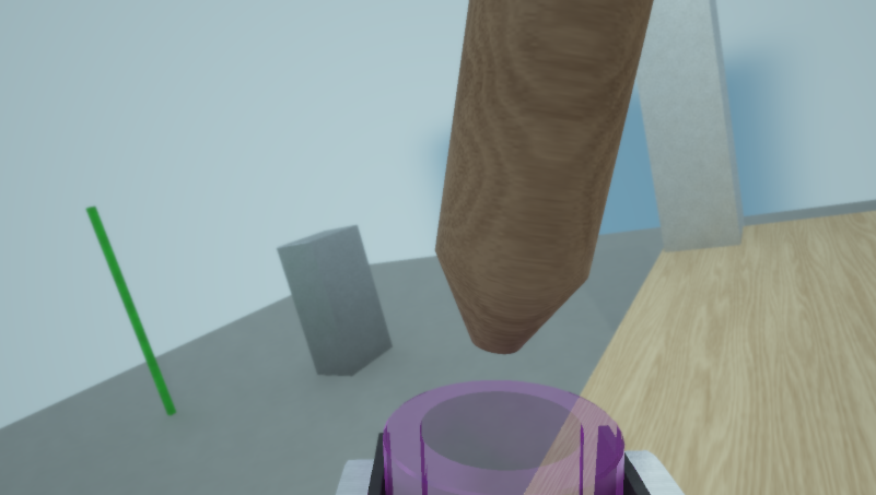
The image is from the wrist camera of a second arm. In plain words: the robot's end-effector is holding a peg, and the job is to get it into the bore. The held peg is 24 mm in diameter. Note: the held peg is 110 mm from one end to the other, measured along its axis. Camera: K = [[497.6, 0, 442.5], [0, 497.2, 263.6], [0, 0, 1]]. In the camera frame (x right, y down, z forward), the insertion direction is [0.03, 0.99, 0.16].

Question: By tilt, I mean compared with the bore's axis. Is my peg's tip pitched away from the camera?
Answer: Yes.
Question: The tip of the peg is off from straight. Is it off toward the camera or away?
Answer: away
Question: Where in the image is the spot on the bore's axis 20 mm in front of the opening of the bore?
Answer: (499, 297)
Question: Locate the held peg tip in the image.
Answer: (495, 342)
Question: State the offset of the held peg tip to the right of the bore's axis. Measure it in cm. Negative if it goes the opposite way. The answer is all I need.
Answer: -0.1
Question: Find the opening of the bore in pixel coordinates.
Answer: (500, 424)
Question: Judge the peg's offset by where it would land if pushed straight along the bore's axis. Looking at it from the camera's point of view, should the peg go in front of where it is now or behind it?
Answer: front
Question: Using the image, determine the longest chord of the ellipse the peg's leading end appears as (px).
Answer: 50 px
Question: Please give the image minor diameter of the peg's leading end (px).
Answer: 21 px
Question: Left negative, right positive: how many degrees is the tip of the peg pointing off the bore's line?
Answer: -10°
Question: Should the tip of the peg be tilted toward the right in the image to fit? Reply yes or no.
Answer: yes
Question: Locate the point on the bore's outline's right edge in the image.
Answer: (582, 426)
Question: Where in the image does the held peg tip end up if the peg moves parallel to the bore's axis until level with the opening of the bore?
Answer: (496, 402)
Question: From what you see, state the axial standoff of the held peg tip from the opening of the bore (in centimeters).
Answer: 1.1 cm
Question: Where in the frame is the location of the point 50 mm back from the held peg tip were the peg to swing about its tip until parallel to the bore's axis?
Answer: (492, 19)
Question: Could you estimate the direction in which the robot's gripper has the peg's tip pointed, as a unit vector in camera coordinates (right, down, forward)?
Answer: [-0.14, 0.95, 0.29]
